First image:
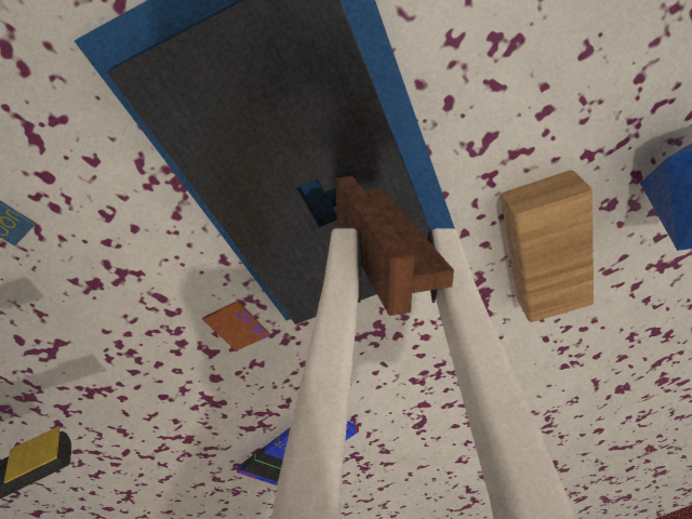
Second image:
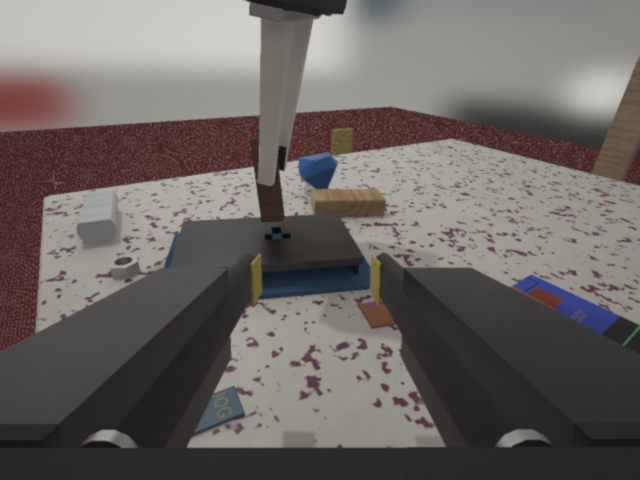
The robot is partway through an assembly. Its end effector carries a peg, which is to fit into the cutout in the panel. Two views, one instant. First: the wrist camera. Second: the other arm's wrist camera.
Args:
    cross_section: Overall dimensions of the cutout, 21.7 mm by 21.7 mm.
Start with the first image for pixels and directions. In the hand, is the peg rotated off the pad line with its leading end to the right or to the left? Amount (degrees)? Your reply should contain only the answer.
left, 14°
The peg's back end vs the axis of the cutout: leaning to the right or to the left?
right
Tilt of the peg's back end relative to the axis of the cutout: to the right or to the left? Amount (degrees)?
right, 10°
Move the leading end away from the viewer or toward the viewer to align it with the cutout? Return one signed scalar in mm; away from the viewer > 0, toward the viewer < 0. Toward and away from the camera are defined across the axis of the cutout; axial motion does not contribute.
3
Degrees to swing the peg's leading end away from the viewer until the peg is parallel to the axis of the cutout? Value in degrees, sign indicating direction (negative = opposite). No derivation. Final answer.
-8
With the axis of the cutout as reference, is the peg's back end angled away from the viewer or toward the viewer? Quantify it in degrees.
toward, 8°
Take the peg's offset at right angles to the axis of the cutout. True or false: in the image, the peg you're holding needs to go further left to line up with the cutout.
True
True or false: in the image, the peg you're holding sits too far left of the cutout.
False
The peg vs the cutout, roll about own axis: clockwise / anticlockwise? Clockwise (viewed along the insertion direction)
clockwise
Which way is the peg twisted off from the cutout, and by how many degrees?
Clockwise, 24°
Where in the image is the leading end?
(358, 197)
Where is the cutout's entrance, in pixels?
(331, 199)
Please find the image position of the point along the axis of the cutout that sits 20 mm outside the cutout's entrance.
(334, 226)
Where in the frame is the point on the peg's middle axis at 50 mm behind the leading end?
(401, 254)
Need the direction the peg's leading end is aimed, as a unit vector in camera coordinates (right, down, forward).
[-0.24, -0.47, 0.85]
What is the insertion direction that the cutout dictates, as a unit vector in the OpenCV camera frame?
[-0.08, -0.62, 0.78]
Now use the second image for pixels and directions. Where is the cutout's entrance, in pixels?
(277, 232)
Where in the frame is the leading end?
(275, 219)
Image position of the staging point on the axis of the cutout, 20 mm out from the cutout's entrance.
(277, 210)
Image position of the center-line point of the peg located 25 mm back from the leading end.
(272, 190)
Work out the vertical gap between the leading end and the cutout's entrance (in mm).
7 mm
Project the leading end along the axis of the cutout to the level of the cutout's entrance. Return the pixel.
(275, 226)
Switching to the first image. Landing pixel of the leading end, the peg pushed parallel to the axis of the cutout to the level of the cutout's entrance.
(357, 188)
